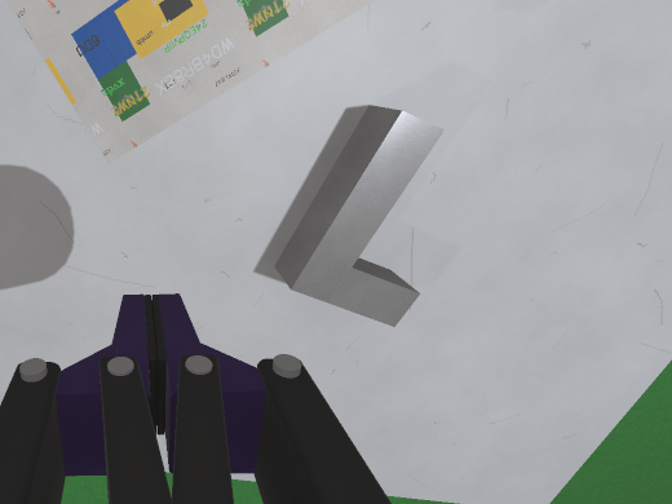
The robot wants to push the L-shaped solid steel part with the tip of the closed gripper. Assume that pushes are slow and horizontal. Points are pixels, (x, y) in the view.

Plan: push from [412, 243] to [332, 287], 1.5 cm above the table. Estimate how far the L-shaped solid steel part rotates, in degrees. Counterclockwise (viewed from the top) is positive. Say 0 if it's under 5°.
-34

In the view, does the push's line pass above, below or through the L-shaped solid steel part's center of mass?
Below it

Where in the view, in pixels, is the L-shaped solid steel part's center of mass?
[352, 232]
